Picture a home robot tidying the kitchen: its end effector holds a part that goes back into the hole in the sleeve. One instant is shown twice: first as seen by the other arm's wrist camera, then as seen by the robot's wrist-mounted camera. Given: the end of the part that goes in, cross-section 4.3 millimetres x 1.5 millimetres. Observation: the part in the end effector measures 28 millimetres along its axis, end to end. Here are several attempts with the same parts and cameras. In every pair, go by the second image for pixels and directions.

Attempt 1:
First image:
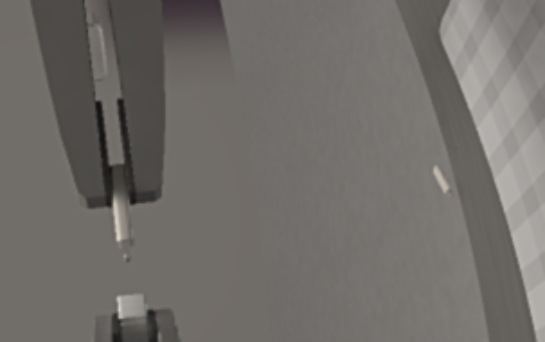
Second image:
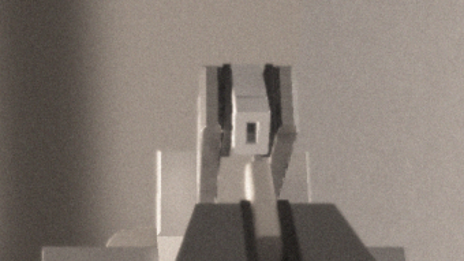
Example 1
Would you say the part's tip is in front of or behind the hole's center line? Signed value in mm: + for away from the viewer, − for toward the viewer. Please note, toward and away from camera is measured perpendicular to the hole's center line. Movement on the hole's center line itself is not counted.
0.0
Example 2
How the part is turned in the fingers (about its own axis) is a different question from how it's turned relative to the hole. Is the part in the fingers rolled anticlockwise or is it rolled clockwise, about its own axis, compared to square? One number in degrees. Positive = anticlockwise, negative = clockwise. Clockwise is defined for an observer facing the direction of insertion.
0
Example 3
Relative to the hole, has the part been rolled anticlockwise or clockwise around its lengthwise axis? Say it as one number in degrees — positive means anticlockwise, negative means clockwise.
0
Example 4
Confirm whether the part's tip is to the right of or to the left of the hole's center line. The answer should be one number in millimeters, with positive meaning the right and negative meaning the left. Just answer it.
0.0
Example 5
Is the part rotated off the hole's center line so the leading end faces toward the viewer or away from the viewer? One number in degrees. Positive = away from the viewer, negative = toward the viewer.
0
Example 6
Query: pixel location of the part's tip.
(255, 162)
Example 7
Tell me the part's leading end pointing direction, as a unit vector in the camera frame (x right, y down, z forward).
[0.00, -0.56, 0.83]

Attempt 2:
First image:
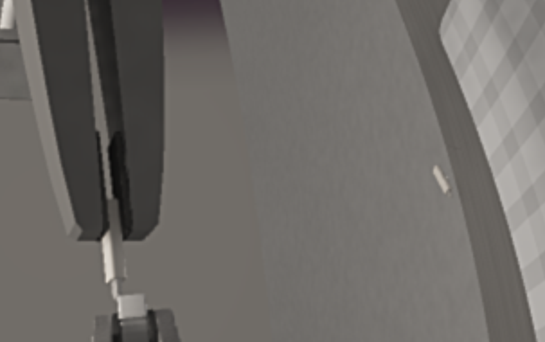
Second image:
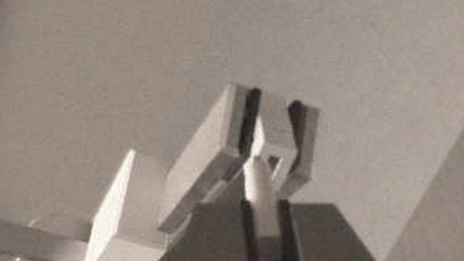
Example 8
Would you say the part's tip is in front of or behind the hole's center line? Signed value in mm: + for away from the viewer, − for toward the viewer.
-2.4
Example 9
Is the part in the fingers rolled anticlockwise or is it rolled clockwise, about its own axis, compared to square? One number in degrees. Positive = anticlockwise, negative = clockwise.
0
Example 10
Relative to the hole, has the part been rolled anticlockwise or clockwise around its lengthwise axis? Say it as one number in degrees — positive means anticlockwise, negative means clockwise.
+18
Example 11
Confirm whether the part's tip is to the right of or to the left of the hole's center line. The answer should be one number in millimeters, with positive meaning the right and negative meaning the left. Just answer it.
-2.9
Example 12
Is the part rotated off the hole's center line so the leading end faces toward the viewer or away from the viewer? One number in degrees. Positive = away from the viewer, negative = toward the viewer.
0
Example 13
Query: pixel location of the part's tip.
(255, 162)
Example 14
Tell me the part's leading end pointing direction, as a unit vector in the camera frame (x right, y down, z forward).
[0.00, -0.56, 0.83]

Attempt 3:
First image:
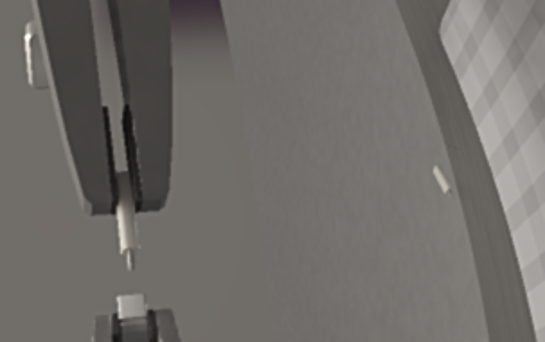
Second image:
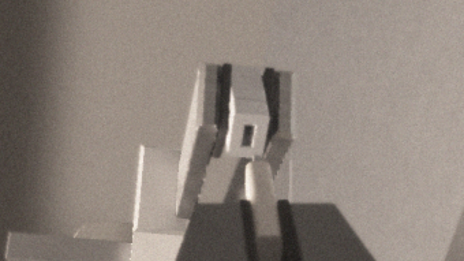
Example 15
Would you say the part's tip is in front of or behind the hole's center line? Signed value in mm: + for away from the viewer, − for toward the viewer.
+1.1
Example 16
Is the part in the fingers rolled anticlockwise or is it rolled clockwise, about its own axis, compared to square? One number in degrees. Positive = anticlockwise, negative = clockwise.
0
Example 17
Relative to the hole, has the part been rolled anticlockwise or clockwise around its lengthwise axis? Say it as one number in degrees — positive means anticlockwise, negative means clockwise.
+6
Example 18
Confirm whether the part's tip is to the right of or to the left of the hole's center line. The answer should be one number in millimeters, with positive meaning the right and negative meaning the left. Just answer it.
+0.8
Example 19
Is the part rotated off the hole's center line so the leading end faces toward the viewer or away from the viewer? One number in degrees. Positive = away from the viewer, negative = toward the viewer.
0
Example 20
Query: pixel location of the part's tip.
(255, 162)
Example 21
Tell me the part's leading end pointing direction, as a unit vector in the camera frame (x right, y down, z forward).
[0.00, -0.56, 0.83]
